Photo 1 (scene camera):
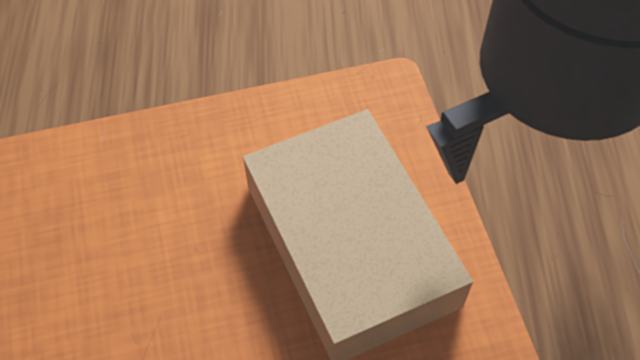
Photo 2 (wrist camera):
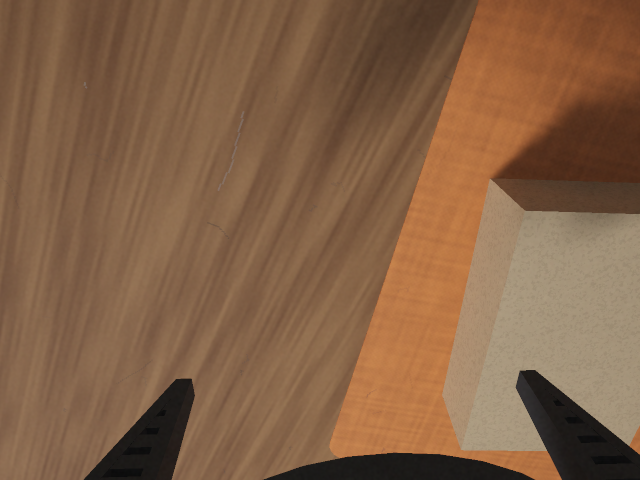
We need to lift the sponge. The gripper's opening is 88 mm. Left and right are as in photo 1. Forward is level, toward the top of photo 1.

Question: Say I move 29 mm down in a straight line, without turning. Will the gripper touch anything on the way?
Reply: No
